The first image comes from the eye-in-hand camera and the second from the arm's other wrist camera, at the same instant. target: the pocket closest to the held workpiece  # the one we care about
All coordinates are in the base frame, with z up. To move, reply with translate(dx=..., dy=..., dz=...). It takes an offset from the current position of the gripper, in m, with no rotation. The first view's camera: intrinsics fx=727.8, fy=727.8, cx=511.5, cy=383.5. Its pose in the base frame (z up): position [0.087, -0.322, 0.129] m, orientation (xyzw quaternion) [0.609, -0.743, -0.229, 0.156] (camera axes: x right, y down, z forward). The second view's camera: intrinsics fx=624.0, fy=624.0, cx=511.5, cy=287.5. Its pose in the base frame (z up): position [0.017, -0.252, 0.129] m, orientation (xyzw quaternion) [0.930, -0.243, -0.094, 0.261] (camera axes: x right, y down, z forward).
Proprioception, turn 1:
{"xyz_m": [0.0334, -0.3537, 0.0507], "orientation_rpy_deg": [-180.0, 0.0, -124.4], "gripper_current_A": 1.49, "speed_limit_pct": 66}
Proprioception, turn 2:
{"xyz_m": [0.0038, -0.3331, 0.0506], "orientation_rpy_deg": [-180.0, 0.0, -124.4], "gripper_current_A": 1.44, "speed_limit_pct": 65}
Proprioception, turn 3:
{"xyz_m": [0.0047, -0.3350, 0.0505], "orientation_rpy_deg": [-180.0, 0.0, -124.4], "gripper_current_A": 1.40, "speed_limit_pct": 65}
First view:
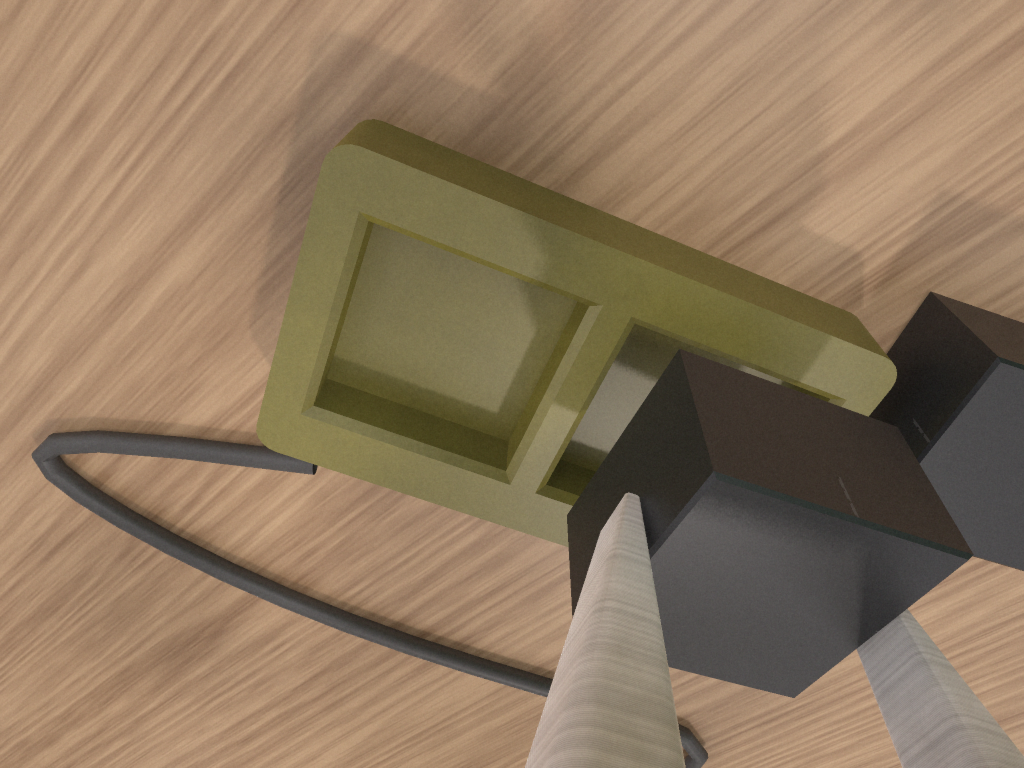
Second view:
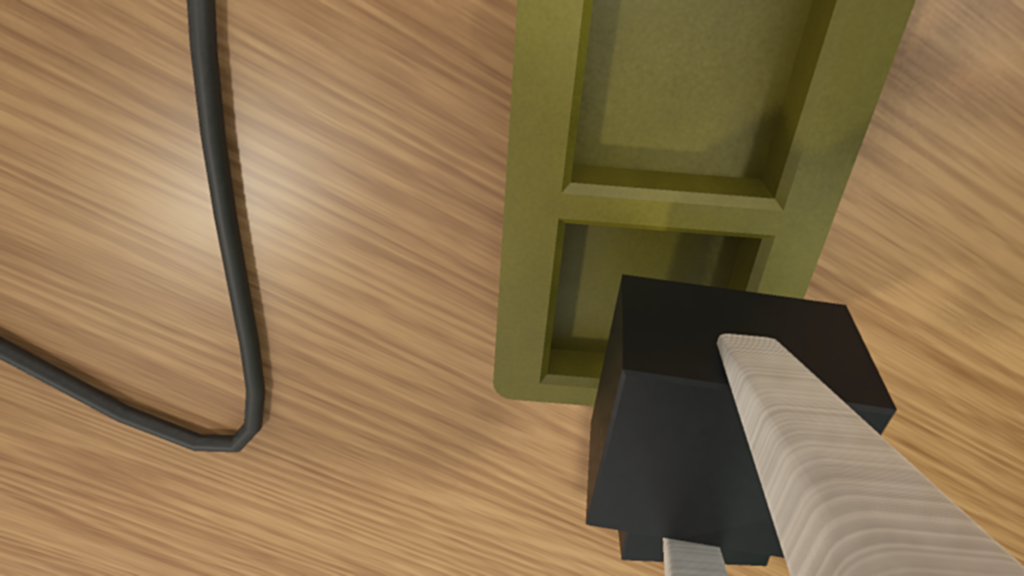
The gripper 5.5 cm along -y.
translate(dx=0.0000, dy=-0.0550, dz=0.0000)

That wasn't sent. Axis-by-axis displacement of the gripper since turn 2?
[0.0009, -0.0019, -0.0001]

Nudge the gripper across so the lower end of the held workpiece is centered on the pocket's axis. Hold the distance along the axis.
translate(dx=-0.0074, dy=0.0046, dz=0.0000)
